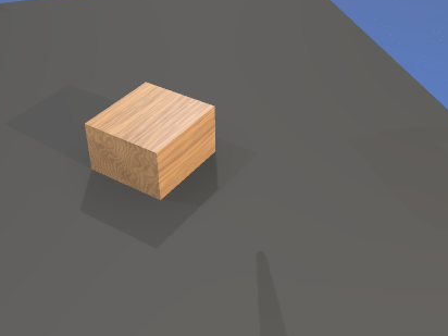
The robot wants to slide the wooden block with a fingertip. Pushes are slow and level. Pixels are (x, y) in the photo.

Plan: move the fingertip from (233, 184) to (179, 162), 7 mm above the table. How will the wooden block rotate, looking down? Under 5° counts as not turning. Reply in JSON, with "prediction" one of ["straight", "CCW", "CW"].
{"prediction": "straight"}
